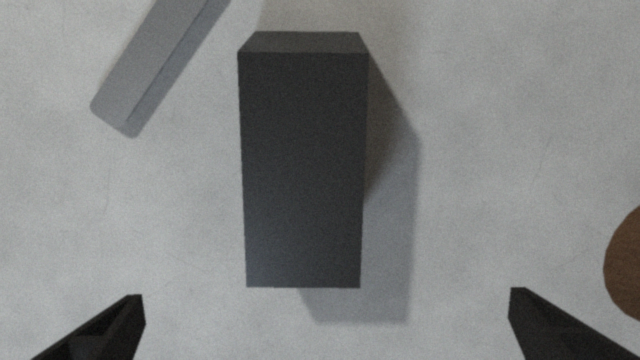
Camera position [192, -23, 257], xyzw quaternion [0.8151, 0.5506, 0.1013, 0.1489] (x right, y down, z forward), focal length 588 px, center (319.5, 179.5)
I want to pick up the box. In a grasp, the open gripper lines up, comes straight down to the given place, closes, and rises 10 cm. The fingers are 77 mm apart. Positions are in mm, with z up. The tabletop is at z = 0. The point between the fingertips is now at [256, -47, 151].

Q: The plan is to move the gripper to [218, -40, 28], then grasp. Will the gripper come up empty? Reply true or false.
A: false
